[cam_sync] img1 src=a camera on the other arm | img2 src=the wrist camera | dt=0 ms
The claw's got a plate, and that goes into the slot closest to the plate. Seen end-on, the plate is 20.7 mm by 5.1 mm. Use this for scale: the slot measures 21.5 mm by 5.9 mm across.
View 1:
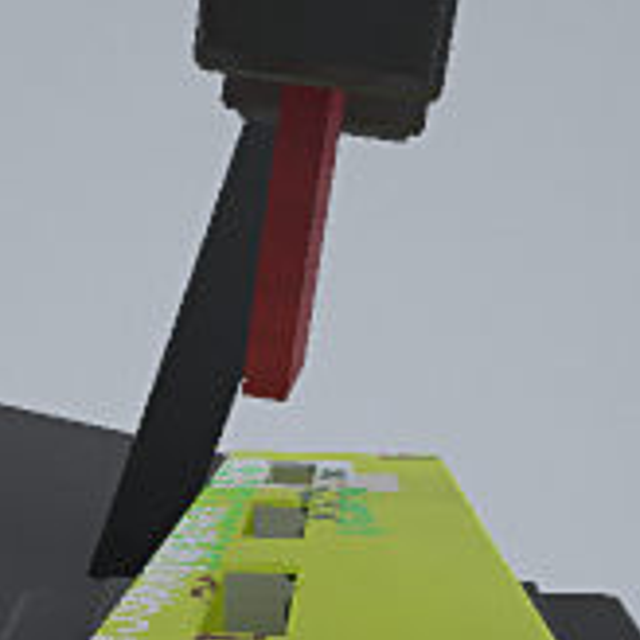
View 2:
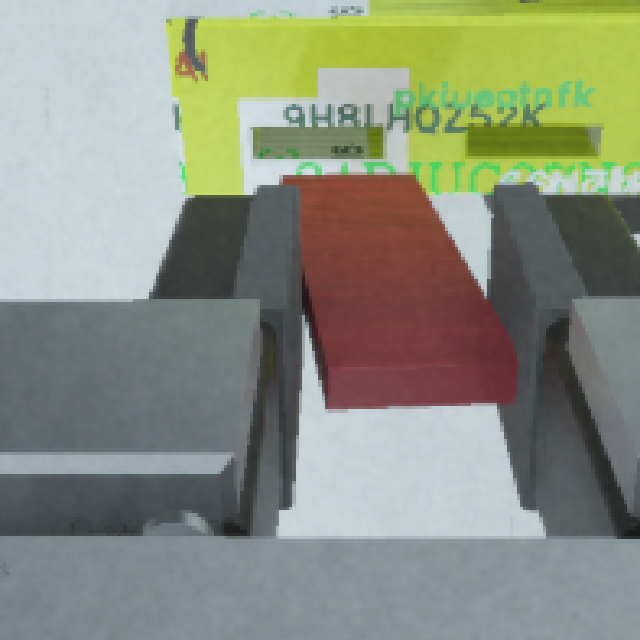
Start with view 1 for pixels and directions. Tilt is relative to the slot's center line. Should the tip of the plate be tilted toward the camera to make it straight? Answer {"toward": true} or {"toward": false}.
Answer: {"toward": true}
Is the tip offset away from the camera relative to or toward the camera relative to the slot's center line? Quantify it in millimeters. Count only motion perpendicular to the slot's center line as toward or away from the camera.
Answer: toward, 4.6 mm
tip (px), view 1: (274, 380)
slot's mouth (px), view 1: (290, 472)
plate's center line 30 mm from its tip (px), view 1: (312, 114)
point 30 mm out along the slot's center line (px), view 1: (296, 223)
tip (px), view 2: (347, 189)
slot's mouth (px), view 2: (318, 144)
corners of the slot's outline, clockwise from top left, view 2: (252, 128), (385, 127), (385, 160), (253, 160)
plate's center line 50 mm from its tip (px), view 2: (411, 351)
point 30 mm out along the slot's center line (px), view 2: (312, 240)
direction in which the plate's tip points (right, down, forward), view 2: [-0.11, -0.39, 0.91]
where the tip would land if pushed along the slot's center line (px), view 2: (347, 155)
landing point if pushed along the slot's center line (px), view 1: (272, 476)
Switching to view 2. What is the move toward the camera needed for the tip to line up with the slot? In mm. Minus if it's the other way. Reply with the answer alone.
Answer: 1.7
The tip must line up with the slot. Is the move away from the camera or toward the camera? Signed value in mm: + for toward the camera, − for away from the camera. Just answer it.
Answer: 1.7
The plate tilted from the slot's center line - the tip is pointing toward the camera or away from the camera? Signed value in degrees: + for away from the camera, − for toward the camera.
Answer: 8
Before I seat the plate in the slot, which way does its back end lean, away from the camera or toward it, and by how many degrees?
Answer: Toward the camera, by 8 degrees.
